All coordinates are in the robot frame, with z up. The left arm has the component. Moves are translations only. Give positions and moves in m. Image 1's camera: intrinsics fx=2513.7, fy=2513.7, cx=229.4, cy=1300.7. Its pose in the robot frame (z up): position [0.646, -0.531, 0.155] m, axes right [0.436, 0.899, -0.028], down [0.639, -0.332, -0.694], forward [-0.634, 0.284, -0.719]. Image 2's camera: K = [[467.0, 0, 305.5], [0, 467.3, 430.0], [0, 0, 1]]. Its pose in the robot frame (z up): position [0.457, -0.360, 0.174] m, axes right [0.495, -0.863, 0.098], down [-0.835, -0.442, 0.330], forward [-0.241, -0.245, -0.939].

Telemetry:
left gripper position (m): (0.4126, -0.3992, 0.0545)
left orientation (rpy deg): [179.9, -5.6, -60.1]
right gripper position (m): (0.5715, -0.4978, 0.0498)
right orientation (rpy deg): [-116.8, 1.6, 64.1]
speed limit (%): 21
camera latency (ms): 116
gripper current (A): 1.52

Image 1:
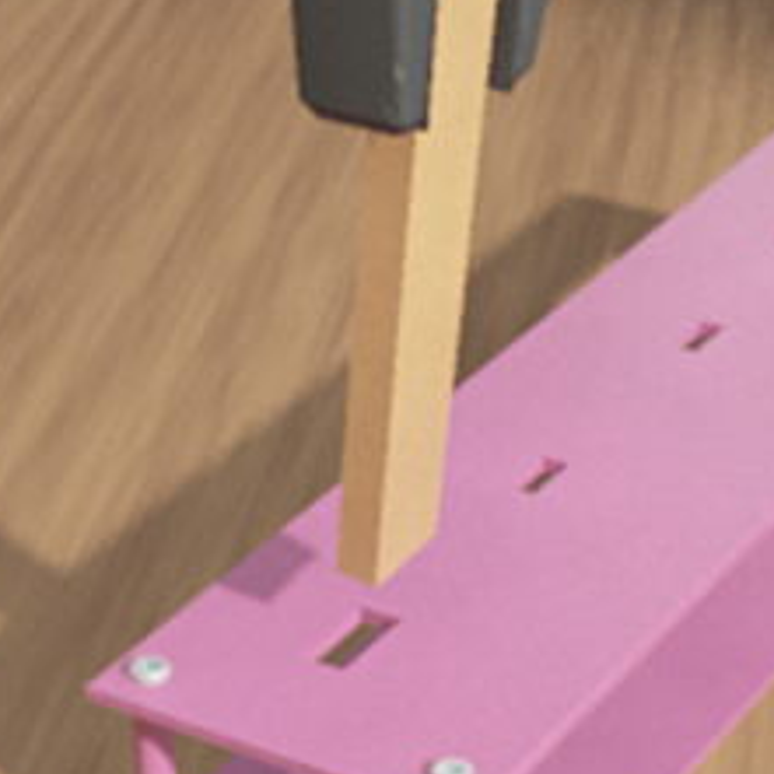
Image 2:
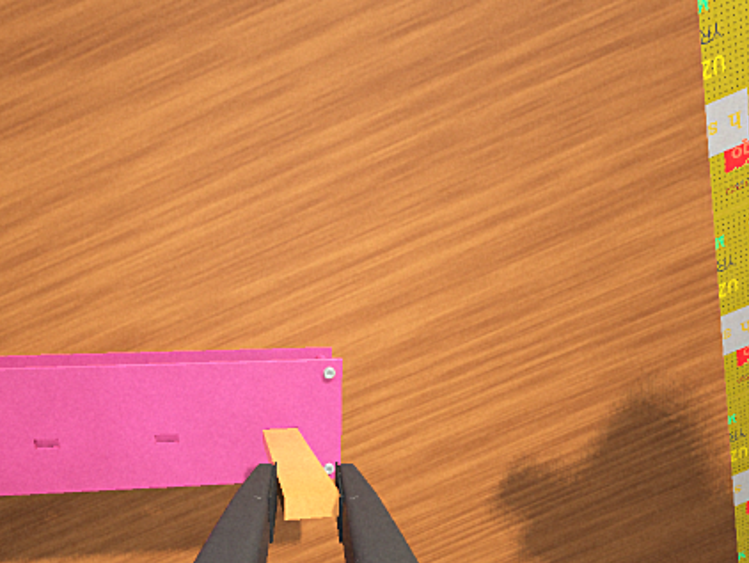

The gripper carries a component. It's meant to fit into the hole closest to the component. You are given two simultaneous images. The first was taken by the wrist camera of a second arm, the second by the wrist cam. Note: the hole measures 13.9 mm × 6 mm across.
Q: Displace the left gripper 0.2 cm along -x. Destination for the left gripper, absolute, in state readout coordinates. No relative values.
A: (0.4106, -0.3992, 0.0545)

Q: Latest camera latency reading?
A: 116 ms

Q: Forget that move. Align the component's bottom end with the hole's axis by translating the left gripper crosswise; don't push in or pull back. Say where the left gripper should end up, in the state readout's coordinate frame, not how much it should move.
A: (0.4100, -0.4022, 0.0545)
